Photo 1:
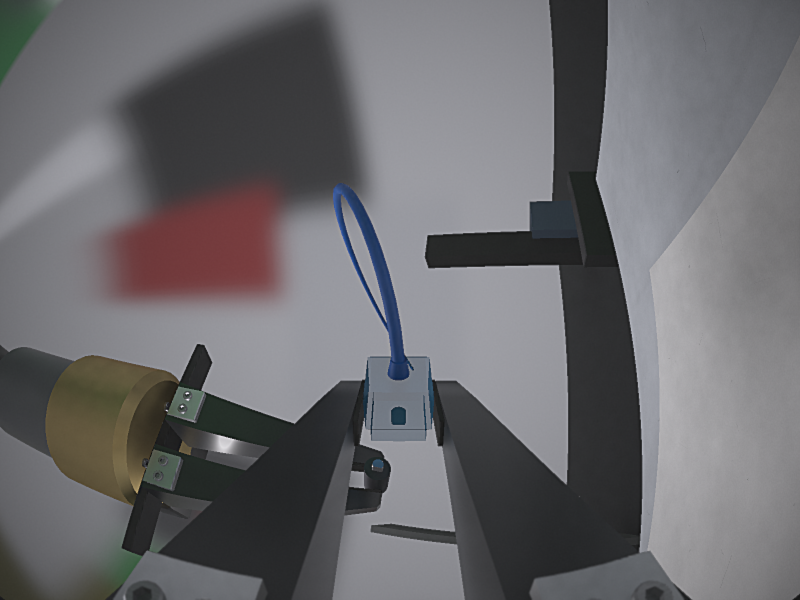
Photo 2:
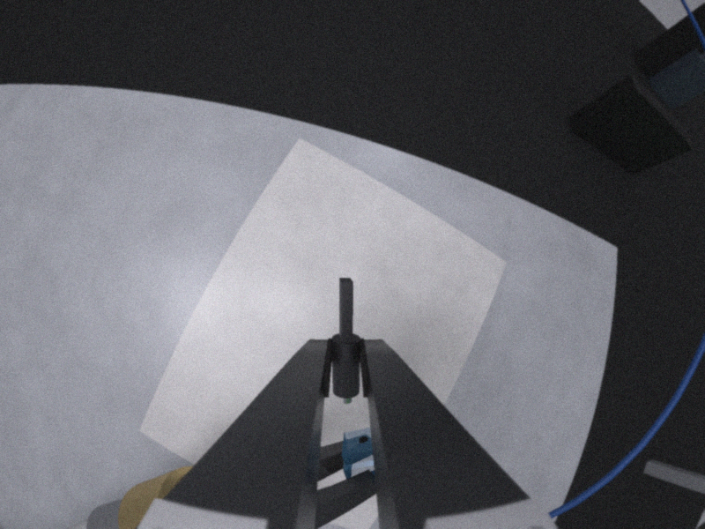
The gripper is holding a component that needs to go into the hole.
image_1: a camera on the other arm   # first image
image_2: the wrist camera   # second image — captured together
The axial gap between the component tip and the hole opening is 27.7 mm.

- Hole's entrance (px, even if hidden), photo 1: [398, 421]
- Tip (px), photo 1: [378, 464]
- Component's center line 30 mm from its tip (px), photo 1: [375, 484]
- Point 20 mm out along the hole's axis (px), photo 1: [398, 453]
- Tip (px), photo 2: [346, 401]
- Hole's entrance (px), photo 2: [362, 439]
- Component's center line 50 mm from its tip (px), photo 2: [346, 286]
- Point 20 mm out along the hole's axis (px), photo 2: [351, 405]
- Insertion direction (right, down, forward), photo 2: [0.25, 0.96, 0.08]
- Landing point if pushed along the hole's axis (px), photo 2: [361, 450]
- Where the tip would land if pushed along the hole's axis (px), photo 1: [375, 421]

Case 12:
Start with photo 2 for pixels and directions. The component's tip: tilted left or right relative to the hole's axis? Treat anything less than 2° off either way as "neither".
Left

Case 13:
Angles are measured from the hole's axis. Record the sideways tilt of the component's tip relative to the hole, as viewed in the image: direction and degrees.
Left, 14°

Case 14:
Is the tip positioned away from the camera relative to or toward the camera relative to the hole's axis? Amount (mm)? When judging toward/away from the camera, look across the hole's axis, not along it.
Toward, 8.5 mm

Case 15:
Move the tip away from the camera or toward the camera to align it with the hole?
Away

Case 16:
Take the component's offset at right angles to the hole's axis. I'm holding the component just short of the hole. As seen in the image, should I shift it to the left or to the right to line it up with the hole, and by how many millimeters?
To the right, 1.8 mm

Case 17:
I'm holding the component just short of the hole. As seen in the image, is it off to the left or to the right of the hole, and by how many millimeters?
To the left, 1.8 mm

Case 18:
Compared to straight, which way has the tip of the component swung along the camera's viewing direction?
Away from the camera

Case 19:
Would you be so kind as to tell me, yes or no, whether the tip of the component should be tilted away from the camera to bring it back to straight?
No
